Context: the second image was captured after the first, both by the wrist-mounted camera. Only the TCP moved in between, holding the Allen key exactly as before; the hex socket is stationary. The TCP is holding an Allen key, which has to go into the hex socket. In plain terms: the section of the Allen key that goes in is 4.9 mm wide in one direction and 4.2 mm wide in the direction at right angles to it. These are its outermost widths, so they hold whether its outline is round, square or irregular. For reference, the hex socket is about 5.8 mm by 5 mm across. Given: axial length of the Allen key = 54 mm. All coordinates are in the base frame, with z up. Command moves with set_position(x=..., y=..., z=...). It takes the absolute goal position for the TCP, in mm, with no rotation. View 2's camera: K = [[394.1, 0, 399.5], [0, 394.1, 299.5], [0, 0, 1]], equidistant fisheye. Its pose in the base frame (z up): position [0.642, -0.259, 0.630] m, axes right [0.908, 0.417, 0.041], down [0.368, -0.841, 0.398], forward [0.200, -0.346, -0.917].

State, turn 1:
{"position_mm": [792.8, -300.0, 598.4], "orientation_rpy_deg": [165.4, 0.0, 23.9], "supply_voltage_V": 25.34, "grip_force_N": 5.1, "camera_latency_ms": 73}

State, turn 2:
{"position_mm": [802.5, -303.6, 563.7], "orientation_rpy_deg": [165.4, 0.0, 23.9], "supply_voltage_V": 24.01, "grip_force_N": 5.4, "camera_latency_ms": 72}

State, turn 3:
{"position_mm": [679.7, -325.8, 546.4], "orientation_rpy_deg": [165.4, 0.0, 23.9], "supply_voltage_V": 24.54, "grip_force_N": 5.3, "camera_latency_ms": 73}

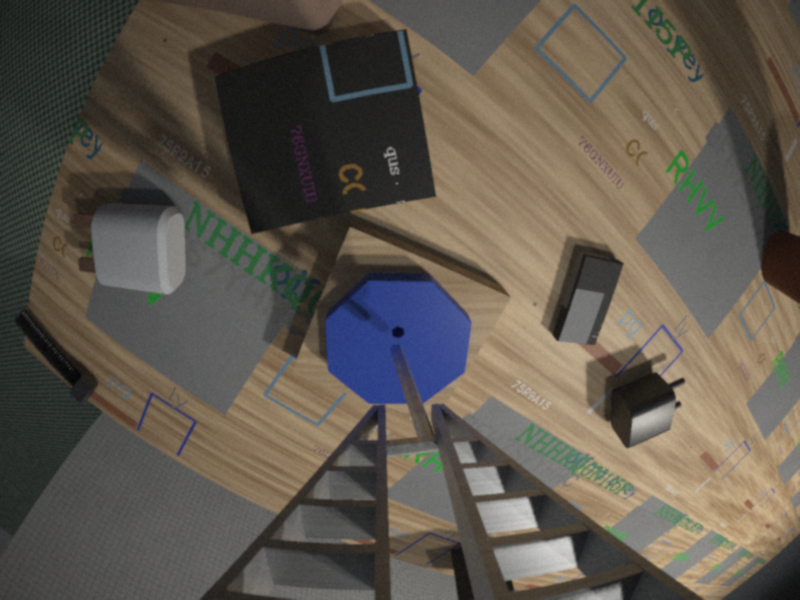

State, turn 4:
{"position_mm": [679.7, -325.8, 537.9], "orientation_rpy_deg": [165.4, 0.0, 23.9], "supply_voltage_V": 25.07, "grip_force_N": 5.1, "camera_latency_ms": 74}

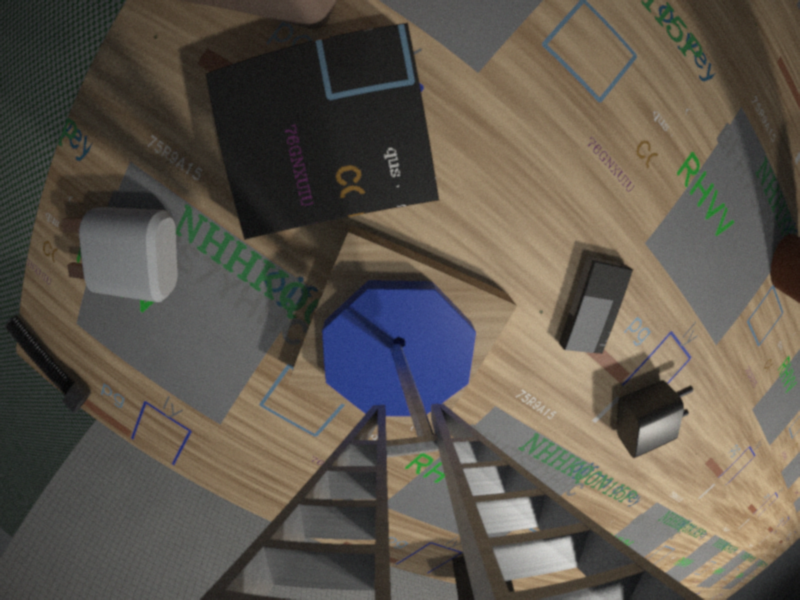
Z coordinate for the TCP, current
537.9 mm

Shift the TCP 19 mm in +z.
set_position(x=679.7, y=-325.8, z=556.9)

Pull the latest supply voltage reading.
25.07 V
